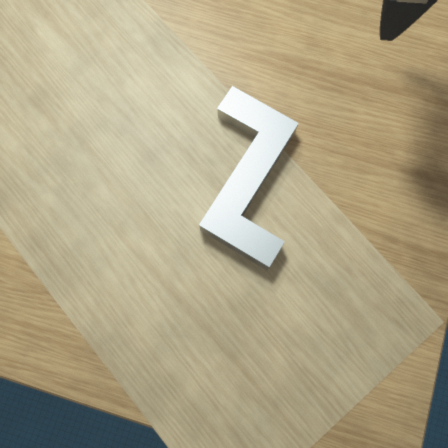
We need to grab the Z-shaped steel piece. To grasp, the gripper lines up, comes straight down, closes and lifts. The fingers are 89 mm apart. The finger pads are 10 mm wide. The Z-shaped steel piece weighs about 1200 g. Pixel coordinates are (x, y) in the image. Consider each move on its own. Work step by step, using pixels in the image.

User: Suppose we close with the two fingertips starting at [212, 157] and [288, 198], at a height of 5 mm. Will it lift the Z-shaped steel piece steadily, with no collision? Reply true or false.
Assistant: Way in: clear.
The fingers overlap it by 17 mm from their tips.
Width at the pads: 29 mm
Once gripped, the pads press on it head-on.
Weight: about 1200 g
Center of mass: [249, 176], 1 mm horizontally from the middle of where it's gripped
The pads can hold that.
Answer: true

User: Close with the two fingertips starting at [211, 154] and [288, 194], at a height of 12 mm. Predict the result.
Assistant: Way in: clear.
The fingers overlap it by 10 mm from their tips.
Width at the pads: 29 mm
Once gripped, the pads press on it head-on.
Weight: about 1200 g
Center of mass: [249, 176], 2 mm horizontally from the middle of where it's gripped
The pads can hold that.
Answer: It's held firmly, and lifts cleanly.
